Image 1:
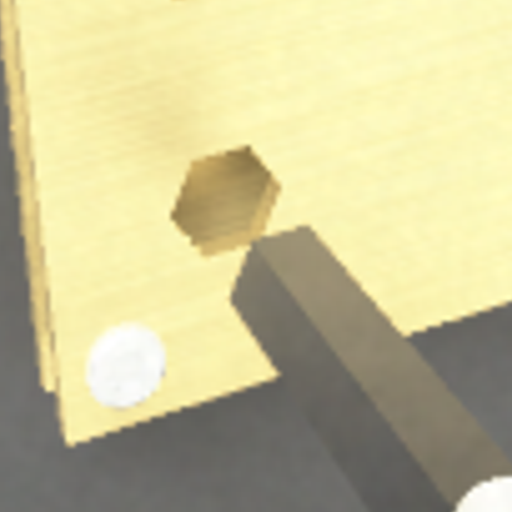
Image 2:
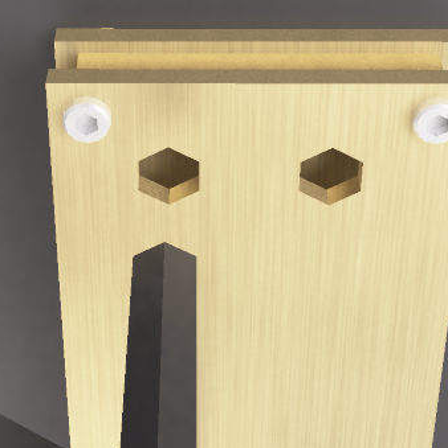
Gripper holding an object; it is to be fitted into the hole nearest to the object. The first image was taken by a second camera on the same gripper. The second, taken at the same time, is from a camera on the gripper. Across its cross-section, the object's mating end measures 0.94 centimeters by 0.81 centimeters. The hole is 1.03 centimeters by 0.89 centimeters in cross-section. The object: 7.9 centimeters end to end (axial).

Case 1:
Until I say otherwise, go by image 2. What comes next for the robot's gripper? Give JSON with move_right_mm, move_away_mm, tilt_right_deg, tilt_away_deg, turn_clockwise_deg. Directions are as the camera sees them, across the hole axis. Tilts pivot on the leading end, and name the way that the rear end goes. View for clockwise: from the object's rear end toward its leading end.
{"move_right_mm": 0.1, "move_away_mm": 0.1, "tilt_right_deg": 0, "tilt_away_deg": 0, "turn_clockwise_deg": 0}
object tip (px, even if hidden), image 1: (283, 279)
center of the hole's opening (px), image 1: (226, 202)
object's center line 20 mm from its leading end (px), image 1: (358, 378)
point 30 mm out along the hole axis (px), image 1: (321, 328)
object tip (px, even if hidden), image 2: (165, 267)
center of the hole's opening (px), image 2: (168, 176)
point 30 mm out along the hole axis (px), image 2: (163, 326)
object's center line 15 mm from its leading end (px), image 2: (162, 352)
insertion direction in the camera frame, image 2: [0.02, -0.47, 0.88]
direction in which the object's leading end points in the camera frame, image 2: [0.02, -0.47, 0.88]
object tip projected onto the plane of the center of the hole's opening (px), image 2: (168, 175)
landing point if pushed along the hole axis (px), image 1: (225, 202)
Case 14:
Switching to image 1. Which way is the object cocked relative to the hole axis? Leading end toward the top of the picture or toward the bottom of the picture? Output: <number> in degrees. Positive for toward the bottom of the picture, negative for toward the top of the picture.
0
